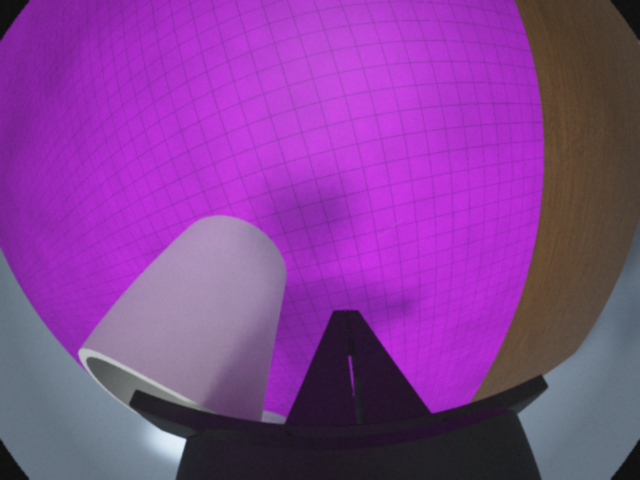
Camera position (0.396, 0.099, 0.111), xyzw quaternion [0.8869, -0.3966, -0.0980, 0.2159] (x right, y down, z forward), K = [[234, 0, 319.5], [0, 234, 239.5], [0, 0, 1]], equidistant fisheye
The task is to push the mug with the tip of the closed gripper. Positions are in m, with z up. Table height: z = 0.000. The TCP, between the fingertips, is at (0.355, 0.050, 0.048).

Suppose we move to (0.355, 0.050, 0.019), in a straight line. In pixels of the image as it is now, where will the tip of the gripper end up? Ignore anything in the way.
(339, 270)

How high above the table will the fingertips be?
0.019 m

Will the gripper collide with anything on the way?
Yes.
